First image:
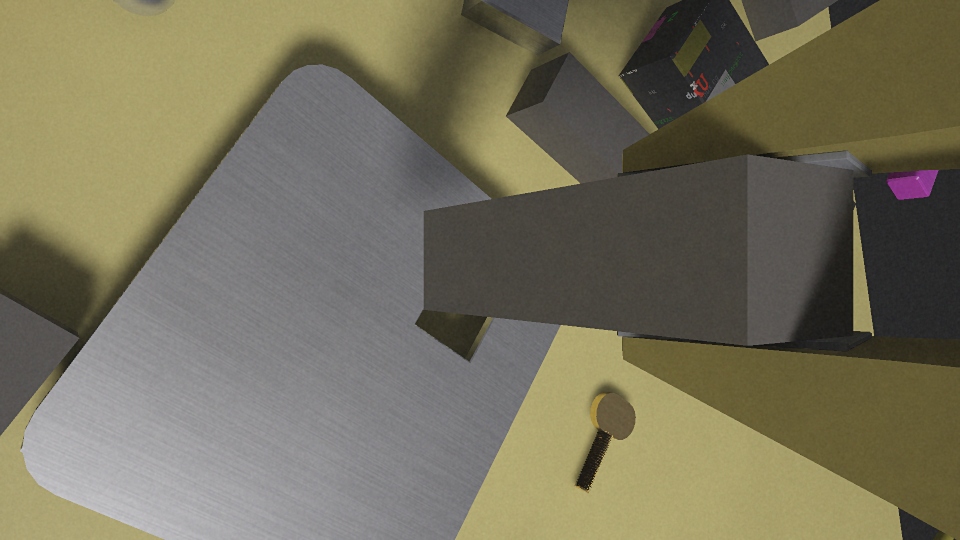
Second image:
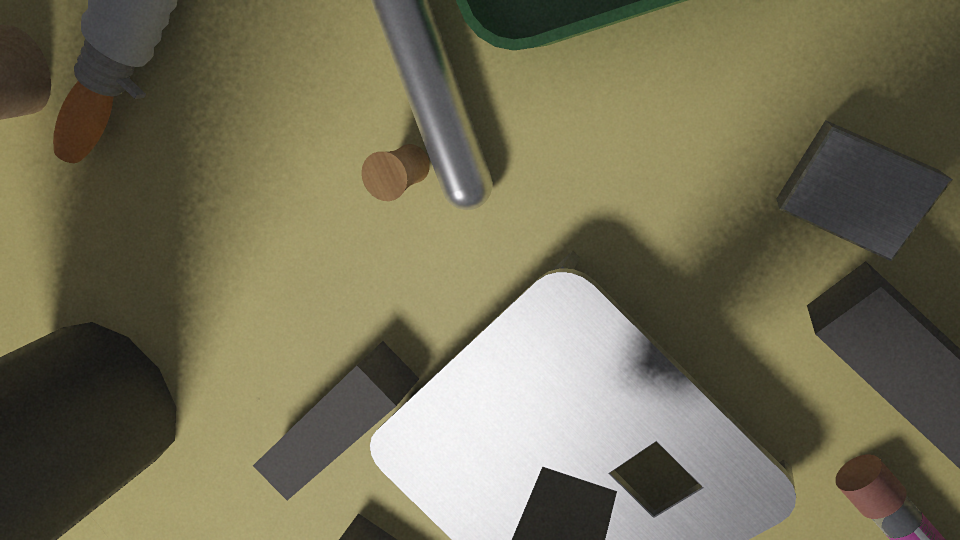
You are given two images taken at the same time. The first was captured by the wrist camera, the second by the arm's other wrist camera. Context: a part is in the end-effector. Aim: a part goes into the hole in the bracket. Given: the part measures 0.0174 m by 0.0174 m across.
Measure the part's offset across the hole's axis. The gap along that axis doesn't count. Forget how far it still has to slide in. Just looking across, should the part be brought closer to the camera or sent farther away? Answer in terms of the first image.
farther away
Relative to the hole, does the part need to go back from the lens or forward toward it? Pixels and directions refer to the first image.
Back from the lens, 18.8 mm.
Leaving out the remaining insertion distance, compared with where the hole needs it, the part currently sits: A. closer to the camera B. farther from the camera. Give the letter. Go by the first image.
A
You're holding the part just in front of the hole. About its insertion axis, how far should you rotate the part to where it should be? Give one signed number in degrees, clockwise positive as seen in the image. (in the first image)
+34°
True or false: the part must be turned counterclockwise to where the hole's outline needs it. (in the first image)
False
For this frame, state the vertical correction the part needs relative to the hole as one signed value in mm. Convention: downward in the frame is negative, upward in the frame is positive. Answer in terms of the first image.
-10.7 mm
